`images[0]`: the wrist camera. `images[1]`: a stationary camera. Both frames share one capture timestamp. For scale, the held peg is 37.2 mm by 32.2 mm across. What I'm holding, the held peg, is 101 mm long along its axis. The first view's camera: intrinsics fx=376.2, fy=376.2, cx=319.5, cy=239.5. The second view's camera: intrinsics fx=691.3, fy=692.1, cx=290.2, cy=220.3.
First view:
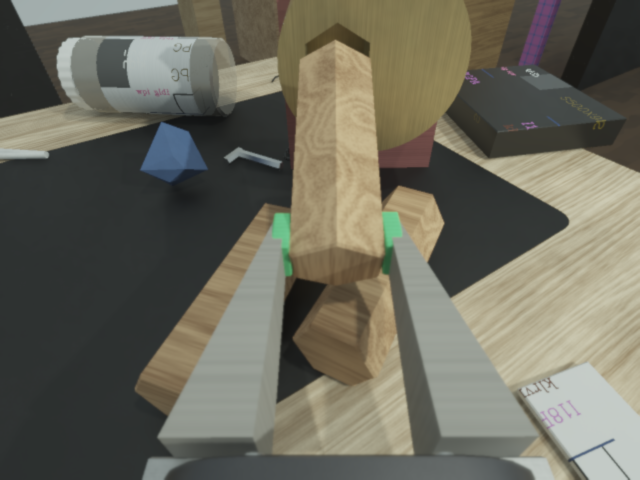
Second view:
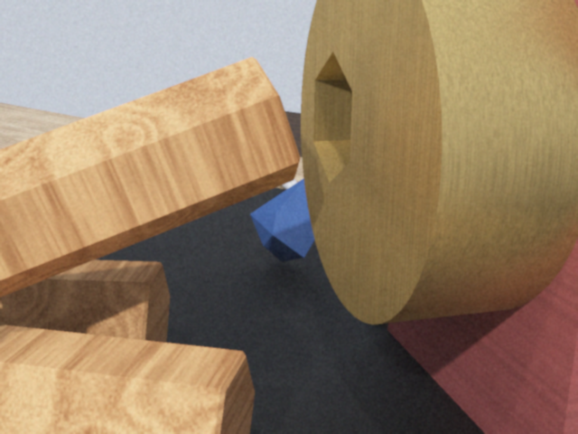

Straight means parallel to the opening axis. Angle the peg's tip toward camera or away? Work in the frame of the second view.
away
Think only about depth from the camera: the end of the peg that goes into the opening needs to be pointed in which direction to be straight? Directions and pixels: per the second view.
Away from the camera
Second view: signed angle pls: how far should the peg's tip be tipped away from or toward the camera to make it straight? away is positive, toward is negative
+3.9°
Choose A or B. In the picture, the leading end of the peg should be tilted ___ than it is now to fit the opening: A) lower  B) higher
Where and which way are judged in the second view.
A
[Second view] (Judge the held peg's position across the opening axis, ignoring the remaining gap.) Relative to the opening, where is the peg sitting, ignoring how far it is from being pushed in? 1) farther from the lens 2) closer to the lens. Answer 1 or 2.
1
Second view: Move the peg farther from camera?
No
